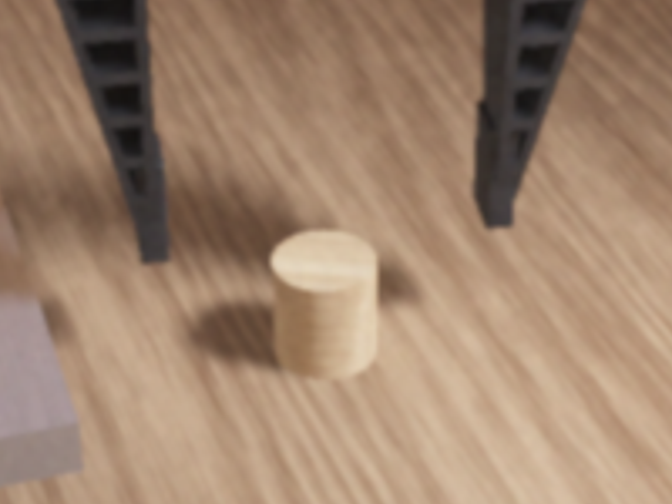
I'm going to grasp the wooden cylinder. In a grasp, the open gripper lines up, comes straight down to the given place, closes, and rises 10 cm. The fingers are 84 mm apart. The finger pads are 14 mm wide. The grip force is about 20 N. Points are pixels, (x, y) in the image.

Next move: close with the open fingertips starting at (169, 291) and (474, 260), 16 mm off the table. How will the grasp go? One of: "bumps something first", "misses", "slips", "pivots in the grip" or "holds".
holds
